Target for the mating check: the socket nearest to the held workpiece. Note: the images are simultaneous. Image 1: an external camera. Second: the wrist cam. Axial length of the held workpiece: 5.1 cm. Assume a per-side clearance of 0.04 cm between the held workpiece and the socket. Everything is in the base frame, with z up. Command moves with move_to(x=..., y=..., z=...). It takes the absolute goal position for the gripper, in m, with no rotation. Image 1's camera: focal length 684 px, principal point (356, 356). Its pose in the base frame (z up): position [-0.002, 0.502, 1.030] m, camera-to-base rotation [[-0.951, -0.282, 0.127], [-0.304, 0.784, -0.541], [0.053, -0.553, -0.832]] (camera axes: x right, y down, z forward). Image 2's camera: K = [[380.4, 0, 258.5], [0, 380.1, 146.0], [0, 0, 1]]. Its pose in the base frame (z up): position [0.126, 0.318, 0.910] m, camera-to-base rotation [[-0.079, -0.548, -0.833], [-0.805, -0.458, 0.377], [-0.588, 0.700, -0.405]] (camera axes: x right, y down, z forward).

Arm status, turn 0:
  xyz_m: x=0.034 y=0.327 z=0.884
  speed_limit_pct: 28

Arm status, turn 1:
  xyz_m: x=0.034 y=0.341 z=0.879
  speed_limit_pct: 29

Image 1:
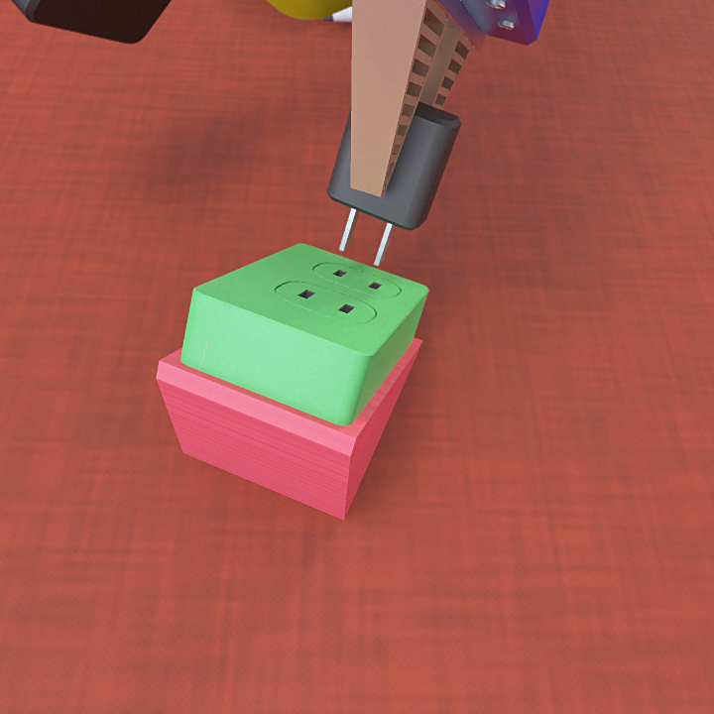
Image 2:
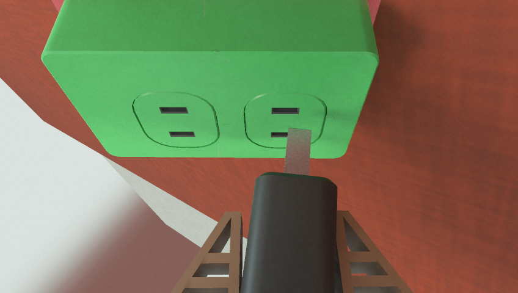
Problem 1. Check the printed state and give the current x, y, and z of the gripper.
x=0.034 y=0.341 z=0.879
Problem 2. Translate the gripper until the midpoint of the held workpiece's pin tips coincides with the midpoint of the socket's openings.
move_to(x=0.033, y=0.348, z=0.875)
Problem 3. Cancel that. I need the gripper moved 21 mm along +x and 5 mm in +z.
move_to(x=0.055, y=0.341, z=0.884)
